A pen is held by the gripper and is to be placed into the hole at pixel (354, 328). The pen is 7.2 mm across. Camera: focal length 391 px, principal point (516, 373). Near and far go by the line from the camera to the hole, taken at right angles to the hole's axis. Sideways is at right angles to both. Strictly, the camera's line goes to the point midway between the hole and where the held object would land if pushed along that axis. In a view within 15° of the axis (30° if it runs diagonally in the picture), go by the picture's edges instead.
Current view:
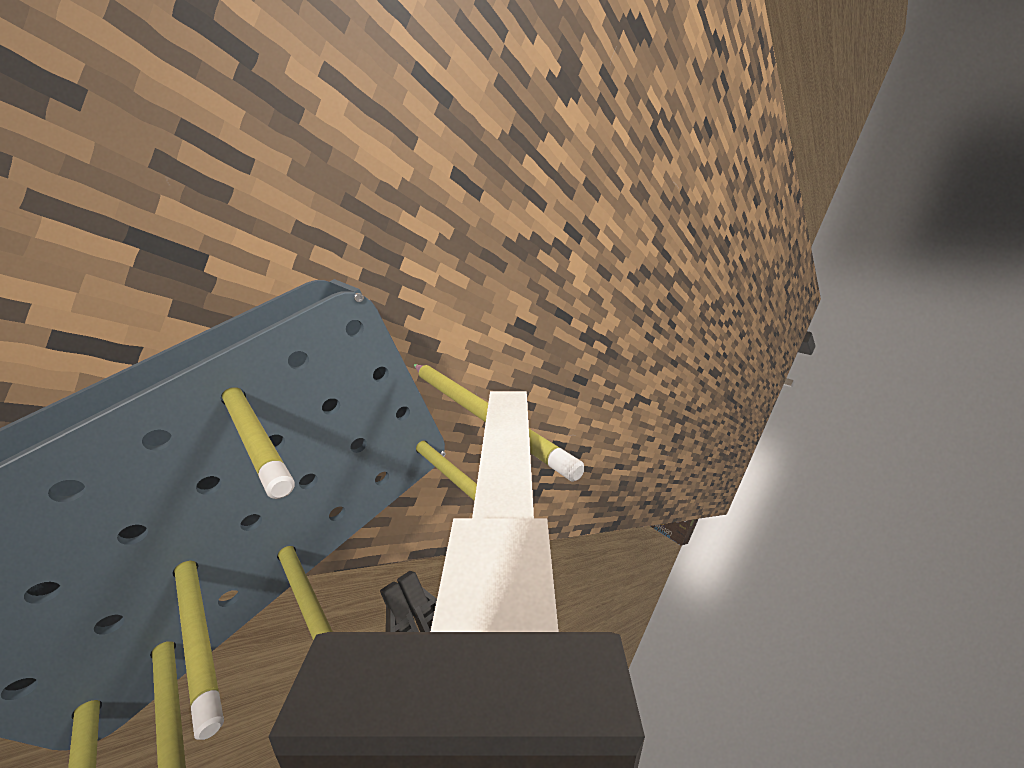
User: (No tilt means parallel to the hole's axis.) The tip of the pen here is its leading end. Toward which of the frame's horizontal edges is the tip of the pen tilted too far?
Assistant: Toward the top edge
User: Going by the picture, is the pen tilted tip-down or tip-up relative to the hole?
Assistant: tip-up
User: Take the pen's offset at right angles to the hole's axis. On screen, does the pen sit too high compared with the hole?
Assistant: No
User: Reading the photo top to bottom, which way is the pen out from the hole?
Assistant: Toward the bottom
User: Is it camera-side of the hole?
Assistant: No.
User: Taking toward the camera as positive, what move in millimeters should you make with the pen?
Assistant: 32.8 mm
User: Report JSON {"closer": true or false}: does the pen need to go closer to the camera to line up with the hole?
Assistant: {"closer": true}
